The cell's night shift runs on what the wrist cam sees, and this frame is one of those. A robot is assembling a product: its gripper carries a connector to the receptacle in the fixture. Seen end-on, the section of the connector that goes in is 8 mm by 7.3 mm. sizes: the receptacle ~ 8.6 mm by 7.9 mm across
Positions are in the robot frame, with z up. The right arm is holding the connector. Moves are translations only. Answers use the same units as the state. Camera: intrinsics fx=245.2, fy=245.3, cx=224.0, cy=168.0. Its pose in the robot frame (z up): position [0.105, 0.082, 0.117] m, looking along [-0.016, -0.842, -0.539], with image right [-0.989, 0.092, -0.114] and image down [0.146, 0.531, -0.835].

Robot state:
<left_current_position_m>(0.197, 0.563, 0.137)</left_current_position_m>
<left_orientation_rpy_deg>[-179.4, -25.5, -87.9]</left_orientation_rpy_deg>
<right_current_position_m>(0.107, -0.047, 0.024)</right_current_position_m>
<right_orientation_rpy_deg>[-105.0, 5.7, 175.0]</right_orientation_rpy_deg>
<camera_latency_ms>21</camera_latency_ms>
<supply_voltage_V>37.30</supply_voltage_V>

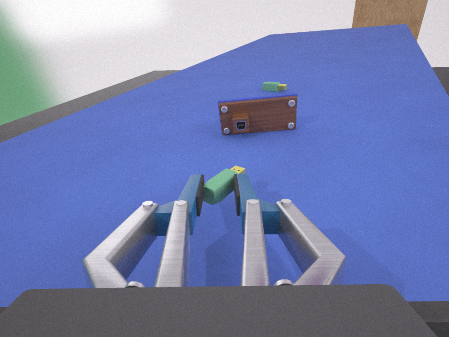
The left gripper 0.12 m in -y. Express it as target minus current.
(0.000, -0.120, 0.000)
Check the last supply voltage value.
37.30 V
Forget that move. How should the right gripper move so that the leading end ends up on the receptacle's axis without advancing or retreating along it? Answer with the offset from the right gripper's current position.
(0.000, 0.000, -0.003)
